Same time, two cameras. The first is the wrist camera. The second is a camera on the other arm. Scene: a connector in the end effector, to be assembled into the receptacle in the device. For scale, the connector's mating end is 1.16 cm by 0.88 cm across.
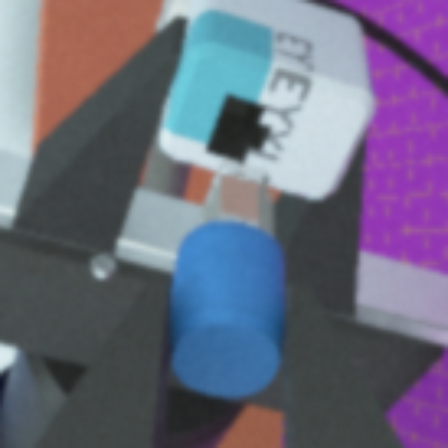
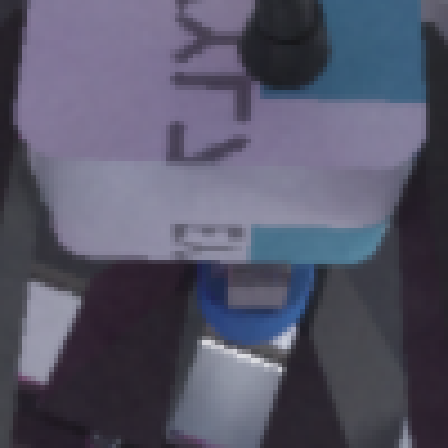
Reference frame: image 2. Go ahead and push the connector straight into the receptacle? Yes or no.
Yes. It's lined up and straight, so push it straight in.
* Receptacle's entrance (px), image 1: (234, 129)
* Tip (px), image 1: (231, 193)
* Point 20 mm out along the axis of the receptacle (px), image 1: (231, 203)
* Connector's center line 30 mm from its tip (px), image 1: (226, 339)
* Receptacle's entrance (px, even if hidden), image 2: (268, 168)
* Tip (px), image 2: (262, 222)
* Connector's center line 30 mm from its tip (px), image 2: (251, 290)
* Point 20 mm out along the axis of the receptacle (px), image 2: (260, 228)
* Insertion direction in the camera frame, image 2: [0.02, -0.49, -0.87]
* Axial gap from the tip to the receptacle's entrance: 18 mm
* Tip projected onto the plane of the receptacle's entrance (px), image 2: (269, 167)
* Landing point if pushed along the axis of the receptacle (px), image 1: (234, 129)
